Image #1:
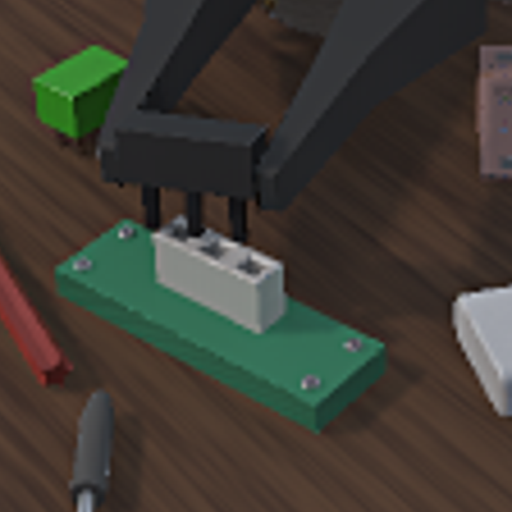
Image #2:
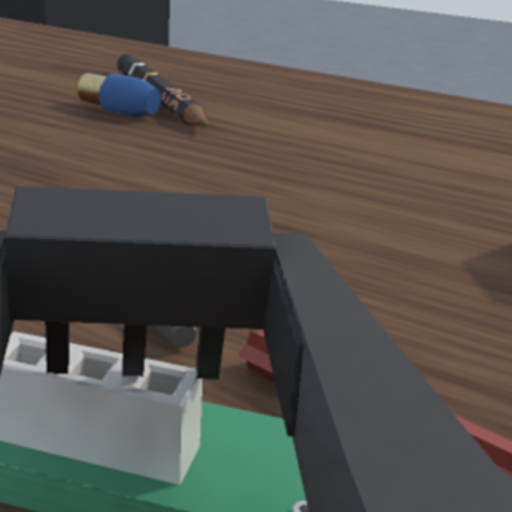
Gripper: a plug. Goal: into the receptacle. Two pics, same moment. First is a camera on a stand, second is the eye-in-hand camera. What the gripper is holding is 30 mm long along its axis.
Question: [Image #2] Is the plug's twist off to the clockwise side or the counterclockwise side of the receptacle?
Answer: counterclockwise

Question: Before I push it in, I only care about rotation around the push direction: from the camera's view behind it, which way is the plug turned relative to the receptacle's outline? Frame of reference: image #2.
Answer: Counterclockwise

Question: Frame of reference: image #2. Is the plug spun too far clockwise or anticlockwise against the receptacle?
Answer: anticlockwise

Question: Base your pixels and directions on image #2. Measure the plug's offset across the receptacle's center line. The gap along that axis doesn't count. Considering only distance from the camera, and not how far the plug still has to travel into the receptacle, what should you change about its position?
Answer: Move it farther from the camera

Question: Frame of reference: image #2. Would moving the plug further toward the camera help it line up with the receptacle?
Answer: No

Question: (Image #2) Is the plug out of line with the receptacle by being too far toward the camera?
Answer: Yes

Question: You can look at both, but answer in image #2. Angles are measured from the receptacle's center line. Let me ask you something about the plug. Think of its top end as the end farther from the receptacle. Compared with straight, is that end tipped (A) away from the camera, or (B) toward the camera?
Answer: B

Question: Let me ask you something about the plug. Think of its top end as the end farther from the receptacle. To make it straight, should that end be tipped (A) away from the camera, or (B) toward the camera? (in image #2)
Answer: A

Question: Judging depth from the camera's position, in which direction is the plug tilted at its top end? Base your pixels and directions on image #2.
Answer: Toward the camera's position

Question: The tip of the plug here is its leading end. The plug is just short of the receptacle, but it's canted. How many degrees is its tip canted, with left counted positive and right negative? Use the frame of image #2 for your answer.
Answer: +2.1°

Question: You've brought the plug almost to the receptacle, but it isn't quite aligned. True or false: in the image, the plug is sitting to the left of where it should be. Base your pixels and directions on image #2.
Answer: False

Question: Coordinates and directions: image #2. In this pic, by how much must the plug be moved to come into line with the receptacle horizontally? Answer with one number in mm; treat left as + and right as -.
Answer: +6.6 mm
